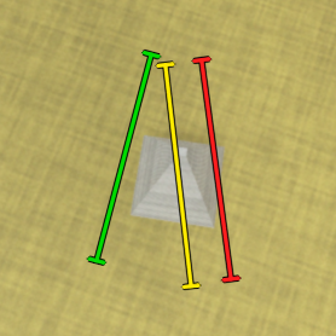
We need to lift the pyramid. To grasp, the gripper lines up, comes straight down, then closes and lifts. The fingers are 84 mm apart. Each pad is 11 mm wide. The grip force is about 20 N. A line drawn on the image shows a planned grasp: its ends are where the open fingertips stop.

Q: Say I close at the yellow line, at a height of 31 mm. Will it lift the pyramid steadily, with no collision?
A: Yes.
